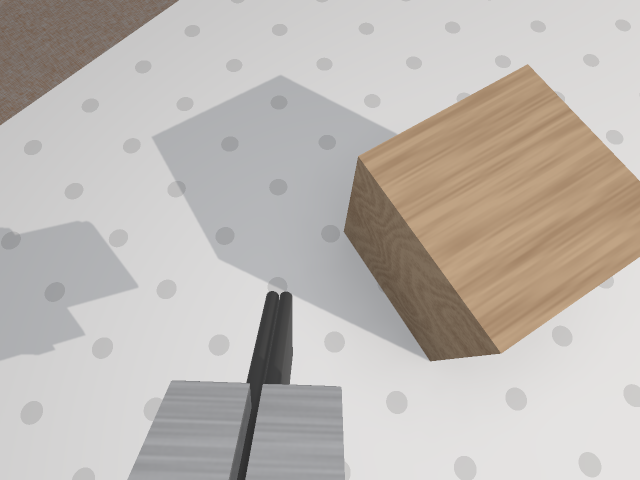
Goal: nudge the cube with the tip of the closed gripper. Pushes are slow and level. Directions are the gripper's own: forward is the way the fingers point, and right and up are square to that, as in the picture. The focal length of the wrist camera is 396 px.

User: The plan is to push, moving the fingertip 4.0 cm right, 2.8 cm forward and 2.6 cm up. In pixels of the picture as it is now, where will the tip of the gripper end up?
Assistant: (425, 199)

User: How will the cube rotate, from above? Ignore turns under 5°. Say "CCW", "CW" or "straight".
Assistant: CW

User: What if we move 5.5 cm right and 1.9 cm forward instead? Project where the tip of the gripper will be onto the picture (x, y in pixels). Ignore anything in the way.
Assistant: (467, 292)

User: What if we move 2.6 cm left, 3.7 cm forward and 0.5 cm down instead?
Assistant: (218, 266)
